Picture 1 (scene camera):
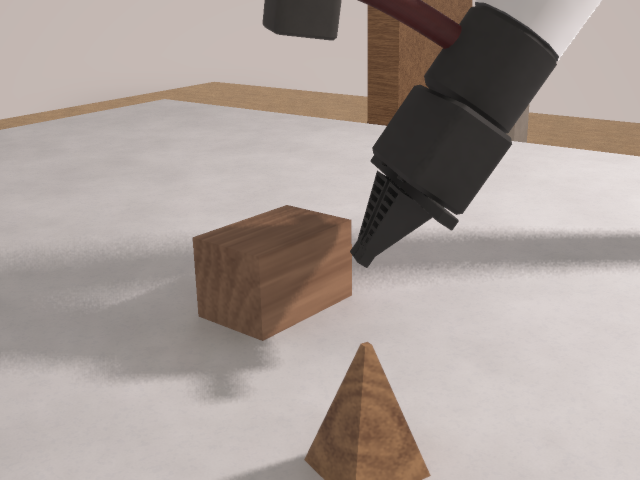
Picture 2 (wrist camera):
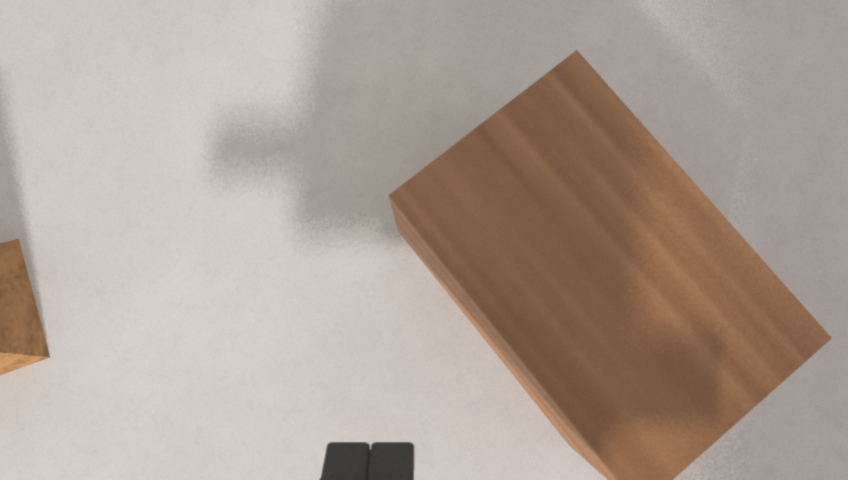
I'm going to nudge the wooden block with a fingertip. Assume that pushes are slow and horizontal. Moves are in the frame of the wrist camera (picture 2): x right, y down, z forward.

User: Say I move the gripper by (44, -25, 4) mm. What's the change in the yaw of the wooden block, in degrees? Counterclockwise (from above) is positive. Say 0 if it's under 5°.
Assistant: 18
